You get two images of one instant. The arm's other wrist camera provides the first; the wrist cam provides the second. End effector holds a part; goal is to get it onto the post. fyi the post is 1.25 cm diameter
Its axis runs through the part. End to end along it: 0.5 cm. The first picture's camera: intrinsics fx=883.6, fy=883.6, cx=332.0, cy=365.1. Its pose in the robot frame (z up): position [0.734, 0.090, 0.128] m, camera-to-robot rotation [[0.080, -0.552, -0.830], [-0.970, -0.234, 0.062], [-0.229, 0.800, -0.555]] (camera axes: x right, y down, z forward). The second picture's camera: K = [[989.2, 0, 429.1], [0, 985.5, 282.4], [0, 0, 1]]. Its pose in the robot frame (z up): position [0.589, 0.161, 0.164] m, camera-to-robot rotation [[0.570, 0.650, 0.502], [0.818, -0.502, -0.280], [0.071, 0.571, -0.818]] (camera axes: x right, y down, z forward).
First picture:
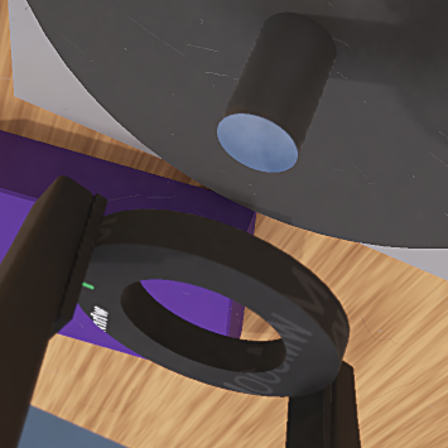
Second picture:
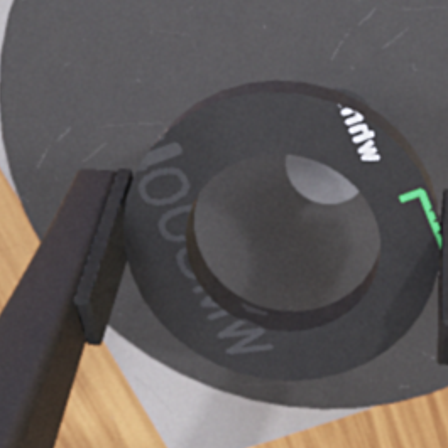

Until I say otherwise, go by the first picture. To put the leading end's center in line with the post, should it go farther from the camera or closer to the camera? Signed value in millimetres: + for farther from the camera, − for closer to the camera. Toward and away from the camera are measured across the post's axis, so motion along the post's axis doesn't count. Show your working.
The first picture: leading end at (216, 295), post at (257, 144)
The second picture: leading end at (288, 229), post at (327, 164)
Let g be the gap along the axis, d the offset away from the first picture's camera, and s the offset to the right in the first picture
s ≈ 2.7 mm
In the first picture it looks 20.8 mm out along the axis: 0.81 g + 0.59 d - 0.01 s = 20.8
In the second picture it looks 9.0 mm out along the axis: 0.34 g - 0.77 d + 0.54 s = 9.0
Solving: g = 24.9 mm, d = 1.2 mm
Final answer: -1.2
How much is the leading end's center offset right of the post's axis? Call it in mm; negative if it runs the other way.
2.7
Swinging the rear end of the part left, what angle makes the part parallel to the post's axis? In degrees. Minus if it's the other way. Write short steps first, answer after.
Leading end at (216, 295)
10 mm back along its center line: (191, 358)
If it were straight, that would be at (191, 358)
The difference has a component of 0.1 px left
At about 7.64 px/mm, that's 0.1 / 7.64 = 0.0 mm
Its rear end leans asin(0.0 / 10) = 0° that way
Final answer: 0
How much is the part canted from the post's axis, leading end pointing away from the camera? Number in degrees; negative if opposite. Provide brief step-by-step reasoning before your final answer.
Leading end at (216, 295)
10 mm back along its center line: (191, 358)
If it were straight, that would be at (191, 358)
The difference has a component of 0.1 px closer to the camera
At about 2.8 px/mm, that's 0.1 / 2.8 = 0.0 mm
Its rear end leans asin(0.0 / 10) = 0° that way
Final answer: 0
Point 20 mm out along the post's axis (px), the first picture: (211, 255)
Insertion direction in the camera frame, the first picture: [0.28, -0.87, 0.41]
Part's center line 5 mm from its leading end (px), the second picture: (283, 245)
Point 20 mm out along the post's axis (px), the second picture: (315, 215)
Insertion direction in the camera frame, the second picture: [-0.01, -0.44, 0.90]
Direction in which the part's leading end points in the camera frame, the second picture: [-0.02, -0.44, 0.90]
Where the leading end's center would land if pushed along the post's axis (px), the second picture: (307, 163)
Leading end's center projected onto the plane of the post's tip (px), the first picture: (272, 156)
